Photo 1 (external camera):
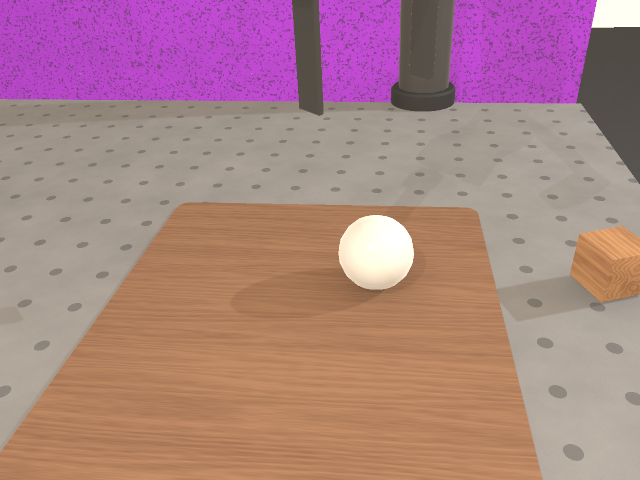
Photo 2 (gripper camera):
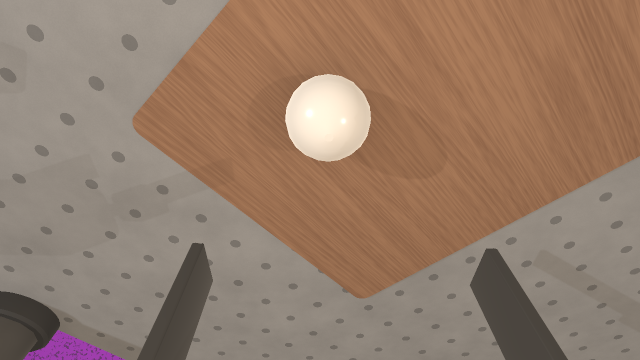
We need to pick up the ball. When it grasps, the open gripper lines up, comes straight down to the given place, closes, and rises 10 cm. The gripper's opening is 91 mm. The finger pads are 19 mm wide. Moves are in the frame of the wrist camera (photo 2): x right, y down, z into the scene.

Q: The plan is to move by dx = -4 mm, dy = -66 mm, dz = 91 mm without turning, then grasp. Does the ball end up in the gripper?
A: Yes.

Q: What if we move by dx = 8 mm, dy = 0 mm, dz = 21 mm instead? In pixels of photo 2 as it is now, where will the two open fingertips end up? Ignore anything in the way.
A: (248, 247) and (470, 251)

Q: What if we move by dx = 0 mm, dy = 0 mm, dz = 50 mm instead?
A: (245, 235) and (426, 238)

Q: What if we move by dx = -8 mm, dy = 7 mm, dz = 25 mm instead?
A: (211, 263) and (427, 266)

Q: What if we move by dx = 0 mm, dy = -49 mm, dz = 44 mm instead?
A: (242, 136) and (430, 140)

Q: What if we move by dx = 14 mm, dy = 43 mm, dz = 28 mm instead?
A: (265, 344) and (476, 348)

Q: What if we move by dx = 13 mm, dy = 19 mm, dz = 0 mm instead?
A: (248, 316) and (514, 320)
